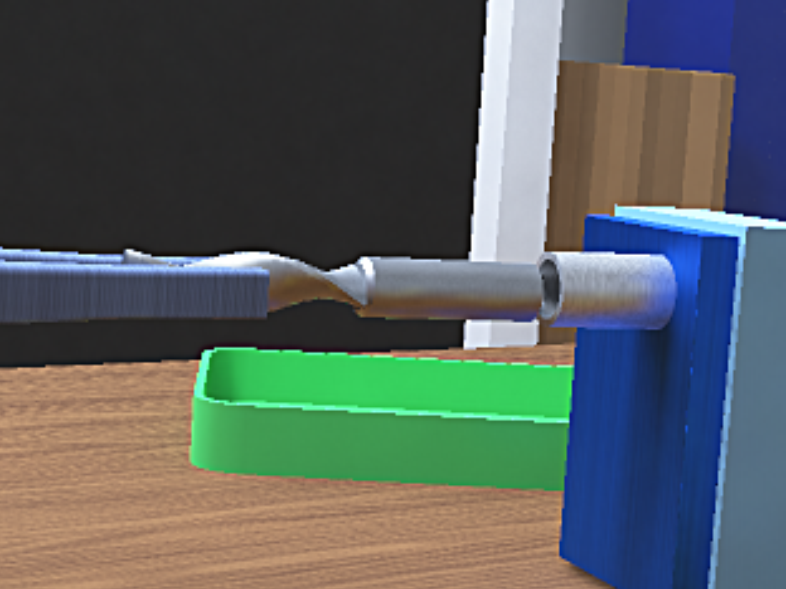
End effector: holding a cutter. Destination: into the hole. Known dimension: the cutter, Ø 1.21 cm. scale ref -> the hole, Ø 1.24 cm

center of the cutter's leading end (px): [534, 293]
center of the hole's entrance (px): [547, 289]
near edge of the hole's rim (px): [560, 289]
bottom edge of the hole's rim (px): [546, 319]
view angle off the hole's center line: 65 deg
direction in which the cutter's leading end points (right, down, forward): [0.93, 0.02, 0.36]
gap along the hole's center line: 2.2 mm
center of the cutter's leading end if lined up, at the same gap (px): [537, 288]
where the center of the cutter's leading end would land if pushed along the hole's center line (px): [544, 293]
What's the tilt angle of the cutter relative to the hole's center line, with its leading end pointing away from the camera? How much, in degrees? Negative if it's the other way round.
+2
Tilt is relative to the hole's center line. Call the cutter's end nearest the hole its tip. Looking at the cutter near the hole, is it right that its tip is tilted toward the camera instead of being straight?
No
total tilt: 2 deg
